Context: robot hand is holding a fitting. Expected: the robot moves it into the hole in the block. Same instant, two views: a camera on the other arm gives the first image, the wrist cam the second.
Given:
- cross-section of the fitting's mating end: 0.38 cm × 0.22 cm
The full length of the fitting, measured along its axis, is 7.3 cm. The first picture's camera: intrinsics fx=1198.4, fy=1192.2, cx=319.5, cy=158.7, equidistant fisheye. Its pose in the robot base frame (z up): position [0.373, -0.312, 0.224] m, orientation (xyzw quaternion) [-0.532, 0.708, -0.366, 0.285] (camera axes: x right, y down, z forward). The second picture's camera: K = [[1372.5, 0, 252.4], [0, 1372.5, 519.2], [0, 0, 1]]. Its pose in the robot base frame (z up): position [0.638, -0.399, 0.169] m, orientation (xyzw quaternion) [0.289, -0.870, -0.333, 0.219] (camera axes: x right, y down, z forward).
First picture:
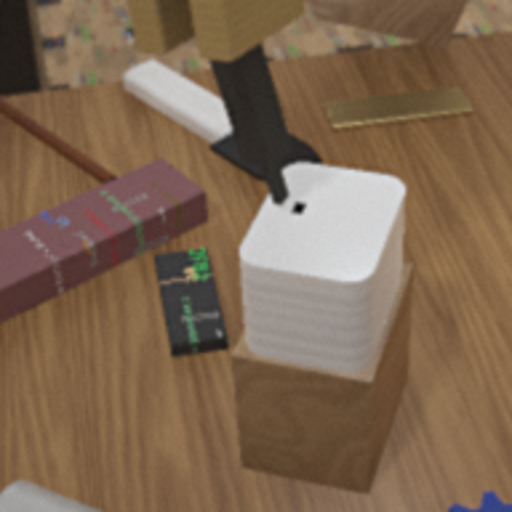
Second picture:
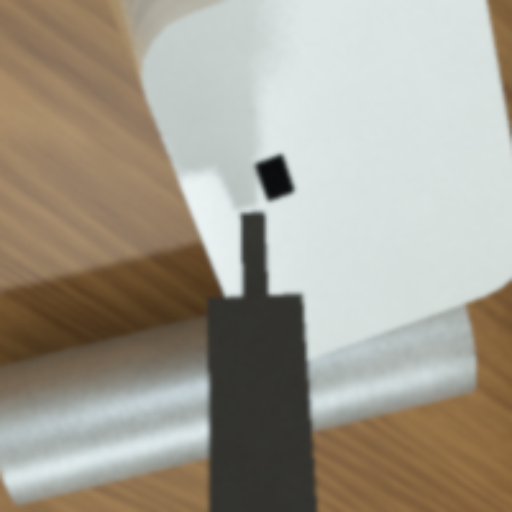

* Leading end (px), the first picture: (281, 199)
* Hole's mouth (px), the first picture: (298, 208)
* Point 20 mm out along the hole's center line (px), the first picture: (296, 132)
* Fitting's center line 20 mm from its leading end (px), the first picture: (258, 126)
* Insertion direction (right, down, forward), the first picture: [0.01, 0.82, 0.57]
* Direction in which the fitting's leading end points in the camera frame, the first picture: [0.22, 0.79, 0.57]
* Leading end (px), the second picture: (253, 227)
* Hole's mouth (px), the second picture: (275, 178)
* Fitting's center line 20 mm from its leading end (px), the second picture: (259, 397)
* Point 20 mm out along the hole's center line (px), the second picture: (325, 314)
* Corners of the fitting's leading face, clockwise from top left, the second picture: (239, 211), (265, 210), (266, 243), (241, 244)
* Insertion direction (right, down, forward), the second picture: [-0.19, -0.71, 0.68]
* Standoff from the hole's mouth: 3.1 mm
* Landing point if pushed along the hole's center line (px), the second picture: (246, 208)
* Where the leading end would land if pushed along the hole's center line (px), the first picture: (282, 211)
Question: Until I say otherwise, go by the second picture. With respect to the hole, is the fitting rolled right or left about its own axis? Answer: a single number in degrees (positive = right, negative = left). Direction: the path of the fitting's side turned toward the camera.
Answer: 14
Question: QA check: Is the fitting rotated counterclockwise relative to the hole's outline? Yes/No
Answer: No
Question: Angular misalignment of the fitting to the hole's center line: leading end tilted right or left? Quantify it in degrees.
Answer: 11 deg right
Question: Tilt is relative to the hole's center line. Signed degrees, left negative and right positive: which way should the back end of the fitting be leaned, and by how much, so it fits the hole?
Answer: +11°
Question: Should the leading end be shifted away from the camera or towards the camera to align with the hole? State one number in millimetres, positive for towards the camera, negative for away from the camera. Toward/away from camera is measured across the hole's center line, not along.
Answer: 2.0
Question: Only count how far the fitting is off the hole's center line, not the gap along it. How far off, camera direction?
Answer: 2.0 mm too far from the camera.
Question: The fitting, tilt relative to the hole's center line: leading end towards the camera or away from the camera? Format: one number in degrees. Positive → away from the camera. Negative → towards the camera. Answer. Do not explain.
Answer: -4
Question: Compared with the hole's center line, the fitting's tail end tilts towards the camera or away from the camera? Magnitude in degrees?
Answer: 4 deg away
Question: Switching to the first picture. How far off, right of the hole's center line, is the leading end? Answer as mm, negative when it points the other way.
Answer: -3.7
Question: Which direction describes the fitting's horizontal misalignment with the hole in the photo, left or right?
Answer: Left
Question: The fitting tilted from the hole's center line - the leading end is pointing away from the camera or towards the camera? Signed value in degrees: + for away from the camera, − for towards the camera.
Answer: 1
